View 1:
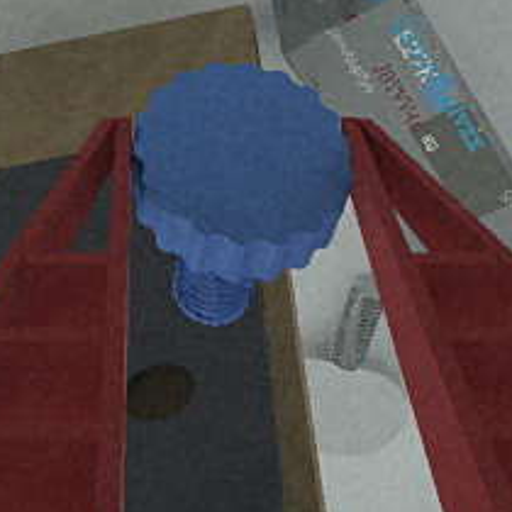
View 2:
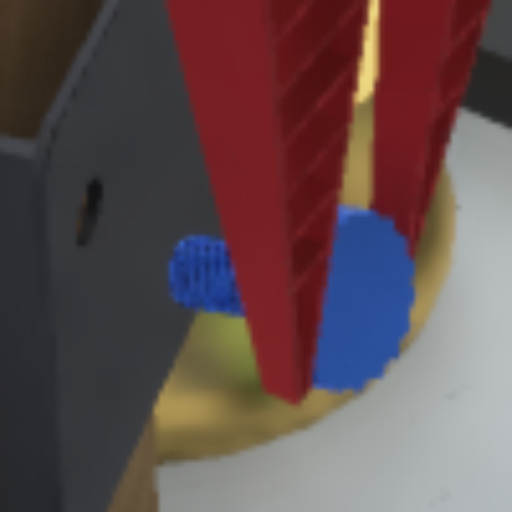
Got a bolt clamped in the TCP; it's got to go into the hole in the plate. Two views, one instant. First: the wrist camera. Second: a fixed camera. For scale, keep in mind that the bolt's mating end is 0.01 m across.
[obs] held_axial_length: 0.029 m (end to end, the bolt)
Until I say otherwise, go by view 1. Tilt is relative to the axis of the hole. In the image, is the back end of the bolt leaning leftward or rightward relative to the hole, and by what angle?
Rightward, 14°
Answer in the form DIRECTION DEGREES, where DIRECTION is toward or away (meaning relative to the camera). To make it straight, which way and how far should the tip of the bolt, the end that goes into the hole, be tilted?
toward 25
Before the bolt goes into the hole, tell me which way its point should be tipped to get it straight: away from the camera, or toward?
Toward
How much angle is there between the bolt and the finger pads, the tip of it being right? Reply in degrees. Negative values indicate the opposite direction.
-5
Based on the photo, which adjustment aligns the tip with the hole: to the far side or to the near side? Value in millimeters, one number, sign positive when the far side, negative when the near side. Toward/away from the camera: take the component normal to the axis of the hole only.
7.1
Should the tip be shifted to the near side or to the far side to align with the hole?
Far side
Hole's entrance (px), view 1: [157, 391]
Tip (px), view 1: [211, 289]
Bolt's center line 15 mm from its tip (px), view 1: [227, 221]
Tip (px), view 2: [191, 270]
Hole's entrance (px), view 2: [89, 212]
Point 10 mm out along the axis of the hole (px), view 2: [158, 228]
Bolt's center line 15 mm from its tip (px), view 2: [274, 286]
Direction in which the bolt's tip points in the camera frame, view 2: [-0.75, -0.14, 0.65]
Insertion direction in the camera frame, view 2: [-0.95, -0.21, 0.21]
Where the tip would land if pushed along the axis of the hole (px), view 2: [60, 241]
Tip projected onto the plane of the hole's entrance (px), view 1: [242, 406]
